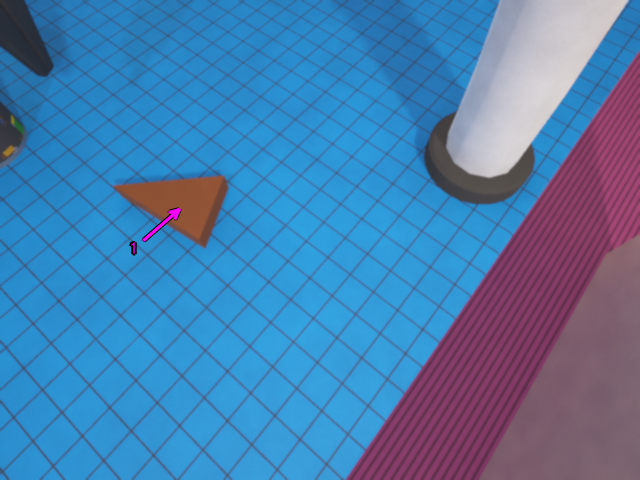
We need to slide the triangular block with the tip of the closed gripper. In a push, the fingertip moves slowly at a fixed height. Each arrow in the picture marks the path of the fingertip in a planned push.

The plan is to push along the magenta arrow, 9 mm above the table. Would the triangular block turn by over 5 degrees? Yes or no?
No
